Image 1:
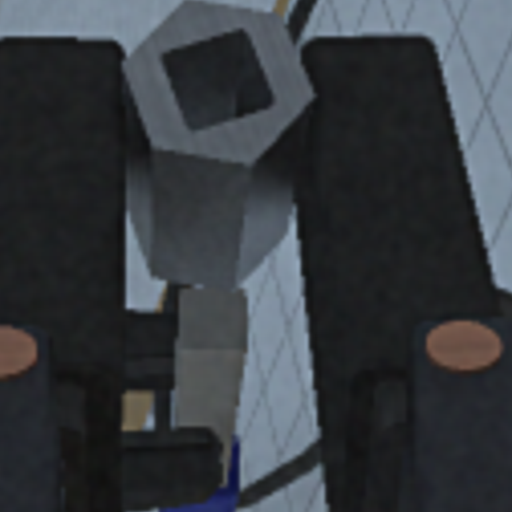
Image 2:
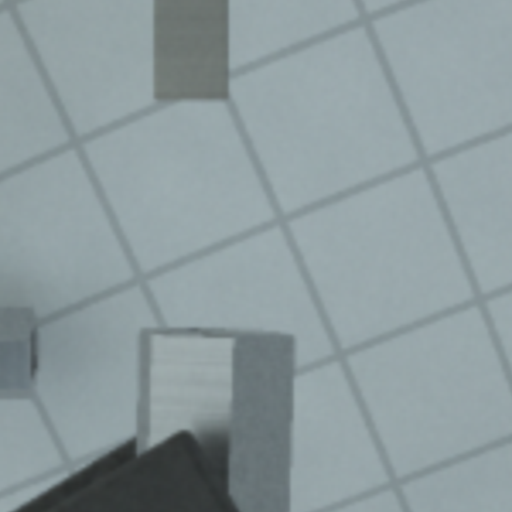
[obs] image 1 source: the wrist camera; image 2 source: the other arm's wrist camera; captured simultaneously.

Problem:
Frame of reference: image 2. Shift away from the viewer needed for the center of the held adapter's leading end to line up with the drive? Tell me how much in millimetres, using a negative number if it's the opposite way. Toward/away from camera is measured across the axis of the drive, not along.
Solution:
1.3
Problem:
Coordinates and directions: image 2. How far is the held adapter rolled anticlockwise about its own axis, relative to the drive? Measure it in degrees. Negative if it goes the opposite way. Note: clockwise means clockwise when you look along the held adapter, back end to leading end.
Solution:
19
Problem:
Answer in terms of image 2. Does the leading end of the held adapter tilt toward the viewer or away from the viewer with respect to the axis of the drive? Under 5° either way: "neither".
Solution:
neither
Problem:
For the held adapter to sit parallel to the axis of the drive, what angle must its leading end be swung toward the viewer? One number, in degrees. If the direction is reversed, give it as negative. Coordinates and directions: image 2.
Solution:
0
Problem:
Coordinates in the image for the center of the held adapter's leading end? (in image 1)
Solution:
(205, 221)
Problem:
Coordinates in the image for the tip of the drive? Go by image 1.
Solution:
(213, 318)
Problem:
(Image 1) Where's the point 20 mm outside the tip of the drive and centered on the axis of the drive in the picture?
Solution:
(220, 245)
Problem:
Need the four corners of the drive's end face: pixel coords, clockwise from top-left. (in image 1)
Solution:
(179, 288), (246, 287), (248, 349), (180, 349)
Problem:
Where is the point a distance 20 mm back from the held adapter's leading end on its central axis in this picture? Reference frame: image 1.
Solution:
(213, 133)
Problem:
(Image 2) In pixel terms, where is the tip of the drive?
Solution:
(191, 97)
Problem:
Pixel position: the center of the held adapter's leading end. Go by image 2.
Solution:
(216, 330)
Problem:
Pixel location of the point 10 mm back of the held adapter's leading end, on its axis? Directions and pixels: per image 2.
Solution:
(212, 446)
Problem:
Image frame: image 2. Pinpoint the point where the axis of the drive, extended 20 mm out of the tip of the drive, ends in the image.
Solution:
(191, 326)
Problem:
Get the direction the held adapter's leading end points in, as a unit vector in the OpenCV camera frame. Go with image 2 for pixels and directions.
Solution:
[0.03, -0.98, -0.21]
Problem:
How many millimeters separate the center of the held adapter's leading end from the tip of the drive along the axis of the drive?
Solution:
20.3 mm
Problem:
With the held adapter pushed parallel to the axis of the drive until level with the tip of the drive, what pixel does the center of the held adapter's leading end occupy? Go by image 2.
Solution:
(216, 95)
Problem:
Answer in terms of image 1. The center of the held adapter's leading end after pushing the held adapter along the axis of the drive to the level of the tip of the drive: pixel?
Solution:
(200, 297)
